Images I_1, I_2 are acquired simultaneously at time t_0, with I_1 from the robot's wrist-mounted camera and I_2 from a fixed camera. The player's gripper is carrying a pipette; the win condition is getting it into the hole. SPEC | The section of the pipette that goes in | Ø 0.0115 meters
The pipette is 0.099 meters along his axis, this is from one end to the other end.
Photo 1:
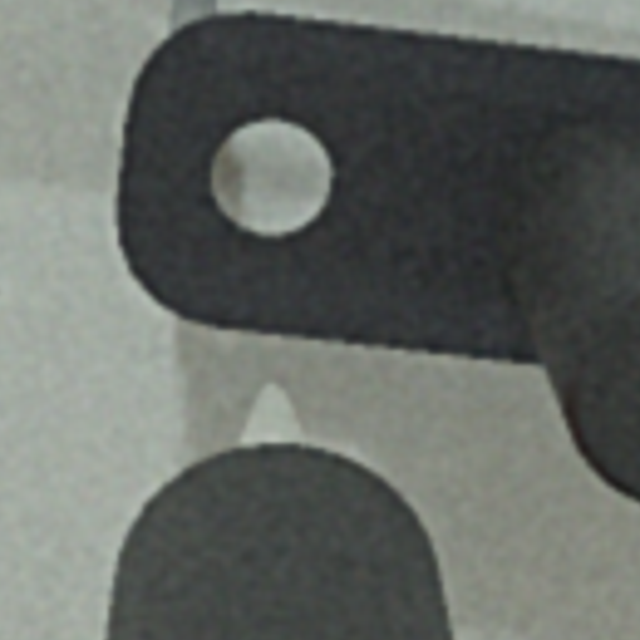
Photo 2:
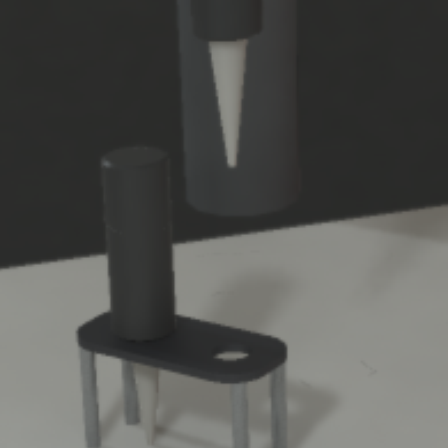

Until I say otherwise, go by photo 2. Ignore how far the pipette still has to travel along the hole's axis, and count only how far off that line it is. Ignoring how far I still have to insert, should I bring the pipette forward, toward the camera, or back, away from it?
I should bring it forward.
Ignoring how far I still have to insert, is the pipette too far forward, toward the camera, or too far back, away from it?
It's too far back.
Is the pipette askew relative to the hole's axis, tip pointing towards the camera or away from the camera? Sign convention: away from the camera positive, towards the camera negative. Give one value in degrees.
0
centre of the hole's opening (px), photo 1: (271, 181)
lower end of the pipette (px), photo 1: (272, 398)
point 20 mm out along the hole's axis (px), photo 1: (272, 228)
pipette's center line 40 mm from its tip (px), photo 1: (277, 590)
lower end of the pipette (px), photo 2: (232, 165)
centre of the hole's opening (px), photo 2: (231, 351)
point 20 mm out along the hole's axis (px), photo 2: (229, 291)
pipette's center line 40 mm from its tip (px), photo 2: (227, 34)
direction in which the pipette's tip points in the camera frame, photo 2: [0.08, 0.90, 0.43]
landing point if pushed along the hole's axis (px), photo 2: (238, 346)
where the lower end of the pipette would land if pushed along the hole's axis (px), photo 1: (268, 223)
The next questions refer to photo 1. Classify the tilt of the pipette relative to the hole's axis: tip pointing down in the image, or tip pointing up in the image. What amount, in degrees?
0°
